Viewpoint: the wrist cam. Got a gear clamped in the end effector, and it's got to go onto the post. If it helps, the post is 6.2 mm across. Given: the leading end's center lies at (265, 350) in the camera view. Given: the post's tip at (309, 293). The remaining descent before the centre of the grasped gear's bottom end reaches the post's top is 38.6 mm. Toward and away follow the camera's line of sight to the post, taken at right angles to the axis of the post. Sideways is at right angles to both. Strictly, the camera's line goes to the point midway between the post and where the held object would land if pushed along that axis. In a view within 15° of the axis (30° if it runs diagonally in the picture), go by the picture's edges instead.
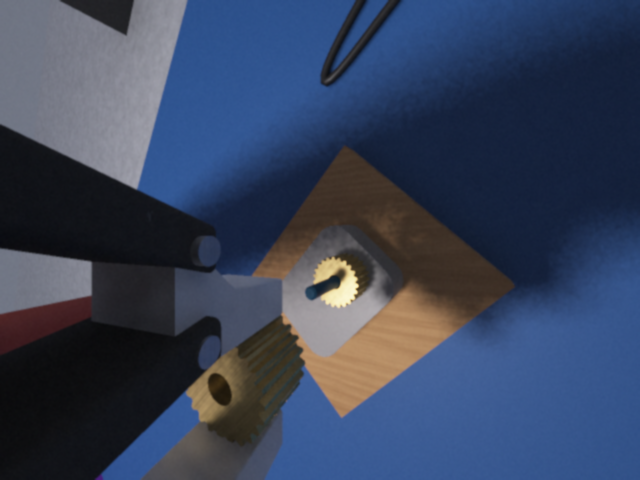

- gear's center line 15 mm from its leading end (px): (225, 384)
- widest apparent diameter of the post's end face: 10 px
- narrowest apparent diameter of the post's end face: 8 px
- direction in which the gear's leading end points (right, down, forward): [0.45, -0.09, 0.89]
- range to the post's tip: 11.4 cm
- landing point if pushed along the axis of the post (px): (330, 308)
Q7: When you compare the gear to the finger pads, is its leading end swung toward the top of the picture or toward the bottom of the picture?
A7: up
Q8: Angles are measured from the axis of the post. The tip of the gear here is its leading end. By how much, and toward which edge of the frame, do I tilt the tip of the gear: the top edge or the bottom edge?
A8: 5° toward the bottom edge
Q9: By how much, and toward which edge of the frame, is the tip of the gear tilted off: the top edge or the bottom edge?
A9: 5° toward the top edge
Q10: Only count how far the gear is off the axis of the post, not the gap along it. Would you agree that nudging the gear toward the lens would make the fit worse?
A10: Yes
